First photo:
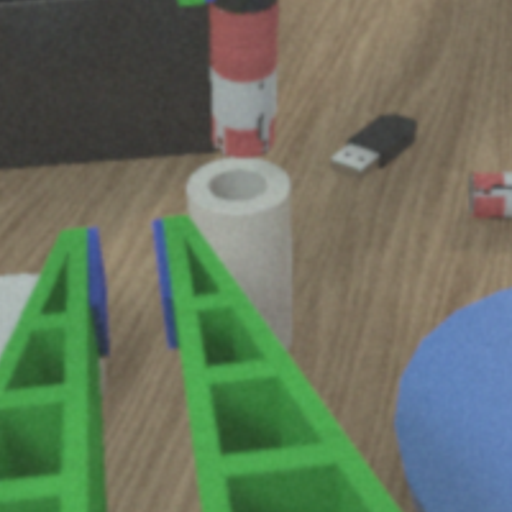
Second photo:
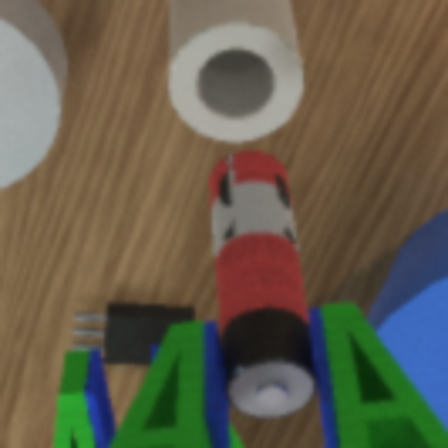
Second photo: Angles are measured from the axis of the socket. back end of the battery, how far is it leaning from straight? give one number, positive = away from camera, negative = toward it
+9°

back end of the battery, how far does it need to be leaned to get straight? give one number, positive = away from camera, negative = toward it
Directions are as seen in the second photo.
-9°

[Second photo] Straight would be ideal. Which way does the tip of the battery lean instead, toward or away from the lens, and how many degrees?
Toward the lens, 9°

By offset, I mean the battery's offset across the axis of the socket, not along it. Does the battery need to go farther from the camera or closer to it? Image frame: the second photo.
Closer to the camera, by 10.0 mm.

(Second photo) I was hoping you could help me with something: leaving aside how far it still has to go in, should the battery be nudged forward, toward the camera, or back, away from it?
forward
